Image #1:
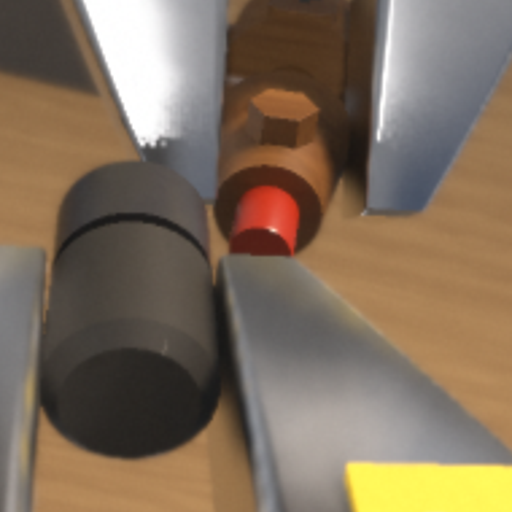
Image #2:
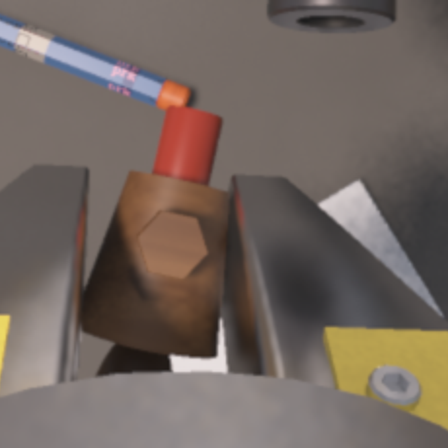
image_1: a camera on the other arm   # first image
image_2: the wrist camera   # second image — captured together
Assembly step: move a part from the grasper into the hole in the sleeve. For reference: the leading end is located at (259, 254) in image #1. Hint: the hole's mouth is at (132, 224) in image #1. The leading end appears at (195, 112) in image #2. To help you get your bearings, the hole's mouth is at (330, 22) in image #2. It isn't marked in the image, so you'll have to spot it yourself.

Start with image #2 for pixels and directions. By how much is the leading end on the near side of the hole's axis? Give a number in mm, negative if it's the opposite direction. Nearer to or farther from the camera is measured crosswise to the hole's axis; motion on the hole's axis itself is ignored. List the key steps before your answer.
Image #2: leading end at (195, 112), hole at (330, 22)
Image #1: leading end at (259, 254), hole at (132, 224)
Let g be the gap along the axis, d the offset away from image #2's camera, and s the offset to the right in image #2
s ≈ -15.2 mm
In image #2 it looks 11.1 mm out along the axis: 0.98 g + 0.19 d + 0.01 s = 11.1
In image #1 it looks -3.0 mm out along the axis: 0.53 g - 0.83 d + 0.17 s = -3.0
Solving: g = 10.1 mm, d = 7.0 mm
So: -7.0
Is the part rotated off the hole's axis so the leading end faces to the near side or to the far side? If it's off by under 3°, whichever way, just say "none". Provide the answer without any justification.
none
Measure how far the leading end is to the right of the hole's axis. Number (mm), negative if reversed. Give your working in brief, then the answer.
Leading end at (195, 112), hole at (330, 22)
Gap along the axis ≈ 10.2 mm
Pushed straight in, it lands at (199, 28)
Its miss has a component of 130.6 px left
Scale that way ≈ 8.58 px/mm
Offset = 130.6 / 8.58 = 15.2 mm
So: -15.2
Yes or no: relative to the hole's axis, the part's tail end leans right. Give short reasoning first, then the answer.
Leading end at (195, 112)
30 mm back along its center line: (139, 360)
If it were straight, that would be at (183, 365)
The difference has a component of 43.2 px left
At about 8.48 px/mm, that's 43.2 / 8.48 = 5.1 mm
Its tail end leans asin(5.1 / 30) = 10° that way, so its leading end points right
So: no
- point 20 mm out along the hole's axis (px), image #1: (134, 125)
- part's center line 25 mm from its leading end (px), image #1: (280, 145)
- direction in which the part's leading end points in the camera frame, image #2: [0.22, -0.97, 0.08]
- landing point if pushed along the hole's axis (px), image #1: (267, 310)
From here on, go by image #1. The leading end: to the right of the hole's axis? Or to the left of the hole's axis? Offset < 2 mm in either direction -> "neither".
right
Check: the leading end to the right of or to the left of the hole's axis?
right
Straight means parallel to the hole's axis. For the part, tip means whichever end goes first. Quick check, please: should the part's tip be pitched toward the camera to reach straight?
No
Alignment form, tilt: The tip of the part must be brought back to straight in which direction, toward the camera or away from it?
The tip must be brought back 2° away from the camera.
